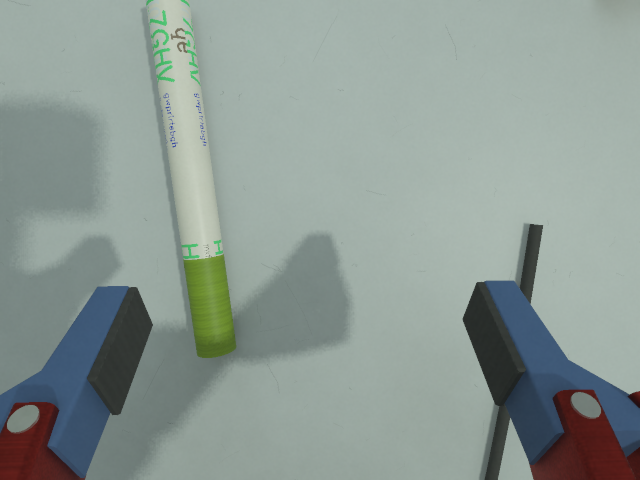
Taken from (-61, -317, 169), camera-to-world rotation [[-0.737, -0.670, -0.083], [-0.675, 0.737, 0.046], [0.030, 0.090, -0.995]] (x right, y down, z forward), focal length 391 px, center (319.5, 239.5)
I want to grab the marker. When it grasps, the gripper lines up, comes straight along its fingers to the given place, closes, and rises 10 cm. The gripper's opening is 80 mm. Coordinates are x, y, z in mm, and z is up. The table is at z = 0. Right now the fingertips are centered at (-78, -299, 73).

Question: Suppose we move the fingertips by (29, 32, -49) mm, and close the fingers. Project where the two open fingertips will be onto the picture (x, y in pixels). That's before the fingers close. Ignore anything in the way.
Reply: (83, 281) and (300, 278)

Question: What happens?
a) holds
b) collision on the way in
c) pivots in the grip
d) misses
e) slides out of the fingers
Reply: d
